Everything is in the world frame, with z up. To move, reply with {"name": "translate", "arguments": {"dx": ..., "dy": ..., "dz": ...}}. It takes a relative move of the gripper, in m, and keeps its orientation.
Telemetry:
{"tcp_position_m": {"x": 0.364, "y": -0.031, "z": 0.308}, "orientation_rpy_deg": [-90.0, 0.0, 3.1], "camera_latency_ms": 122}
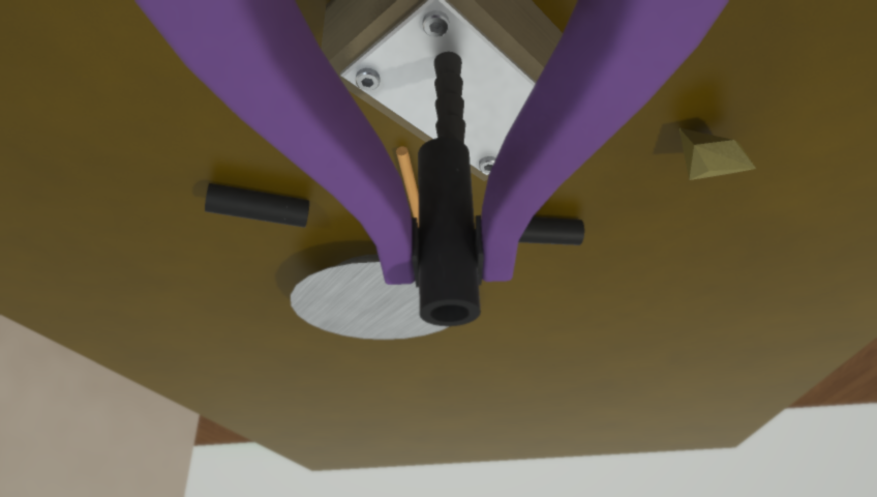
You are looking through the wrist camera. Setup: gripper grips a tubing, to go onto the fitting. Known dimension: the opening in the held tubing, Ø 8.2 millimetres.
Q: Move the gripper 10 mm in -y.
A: {"name": "translate", "arguments": {"dx": 0.000, "dy": -0.010, "dz": 0.000}}

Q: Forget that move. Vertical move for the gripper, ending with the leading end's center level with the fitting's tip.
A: {"name": "translate", "arguments": {"dx": 0.000, "dy": 0.000, "dz": -0.003}}
